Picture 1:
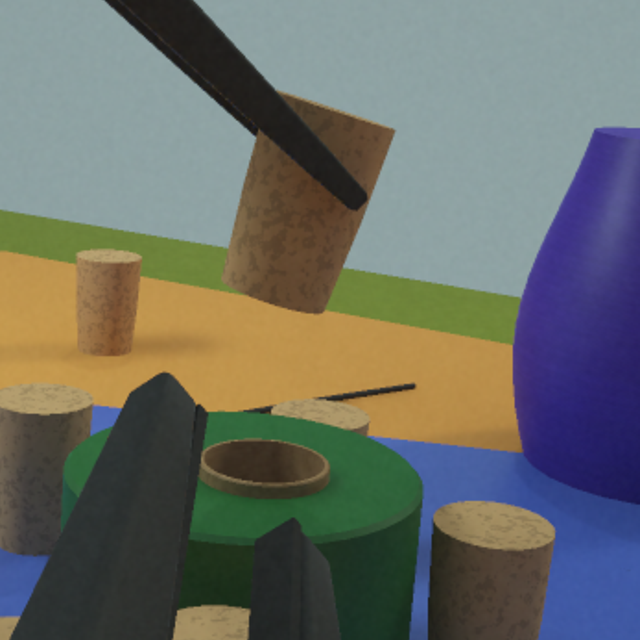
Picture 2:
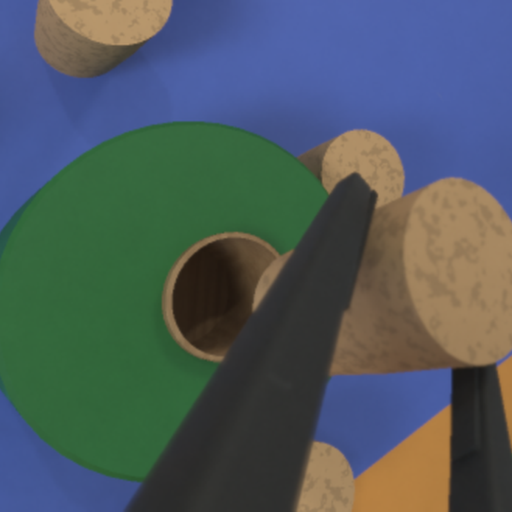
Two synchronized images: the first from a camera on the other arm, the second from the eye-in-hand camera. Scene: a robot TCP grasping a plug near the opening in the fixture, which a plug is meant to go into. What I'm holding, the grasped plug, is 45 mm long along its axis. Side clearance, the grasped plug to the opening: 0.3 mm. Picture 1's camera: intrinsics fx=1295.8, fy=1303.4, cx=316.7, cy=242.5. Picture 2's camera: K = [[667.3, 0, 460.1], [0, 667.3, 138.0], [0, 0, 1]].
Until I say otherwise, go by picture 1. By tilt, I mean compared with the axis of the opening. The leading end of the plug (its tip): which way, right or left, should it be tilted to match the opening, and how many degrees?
Right, 14°

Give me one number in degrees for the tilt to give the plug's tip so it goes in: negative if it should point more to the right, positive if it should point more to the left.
-14°

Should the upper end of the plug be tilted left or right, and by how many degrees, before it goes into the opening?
Left, 14 degrees

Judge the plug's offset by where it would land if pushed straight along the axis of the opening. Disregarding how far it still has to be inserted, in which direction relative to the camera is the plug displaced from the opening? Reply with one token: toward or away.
toward

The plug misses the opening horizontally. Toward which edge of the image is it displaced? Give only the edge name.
left

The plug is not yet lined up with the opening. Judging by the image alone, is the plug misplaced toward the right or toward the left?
Toward the left

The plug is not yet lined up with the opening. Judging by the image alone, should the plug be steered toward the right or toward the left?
Toward the right

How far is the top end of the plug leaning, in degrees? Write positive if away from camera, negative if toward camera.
+3°
